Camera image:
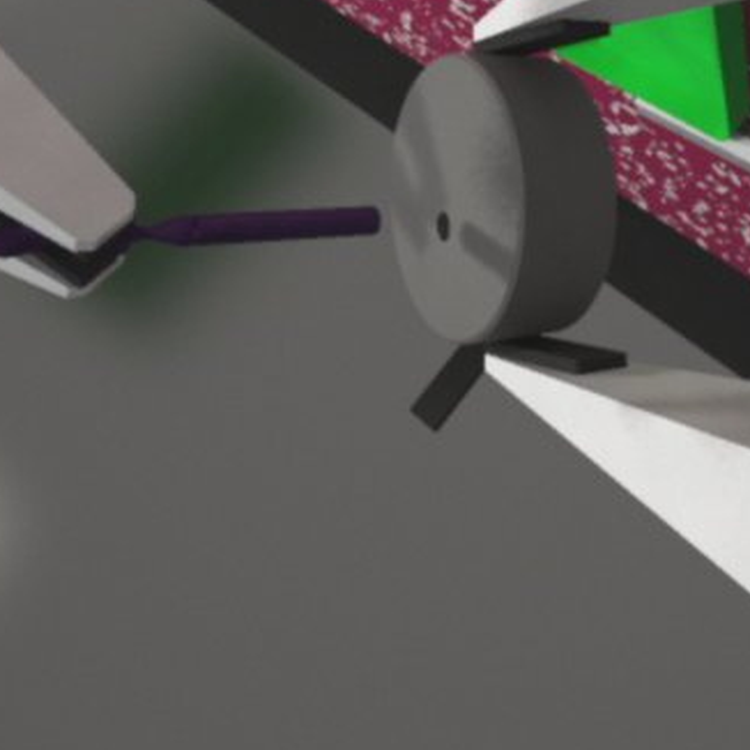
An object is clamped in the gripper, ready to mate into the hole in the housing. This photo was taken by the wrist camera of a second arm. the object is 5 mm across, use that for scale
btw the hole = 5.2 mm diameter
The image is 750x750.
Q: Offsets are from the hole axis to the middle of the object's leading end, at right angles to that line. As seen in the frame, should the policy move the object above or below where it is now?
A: Below
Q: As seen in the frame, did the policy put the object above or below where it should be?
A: Above
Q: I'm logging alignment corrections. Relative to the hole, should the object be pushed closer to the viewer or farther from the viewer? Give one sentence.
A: It should be pushed closer to the viewer.
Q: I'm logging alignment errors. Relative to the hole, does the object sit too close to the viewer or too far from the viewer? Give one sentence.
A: It sits too far from the viewer.
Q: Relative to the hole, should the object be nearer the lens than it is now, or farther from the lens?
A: Nearer
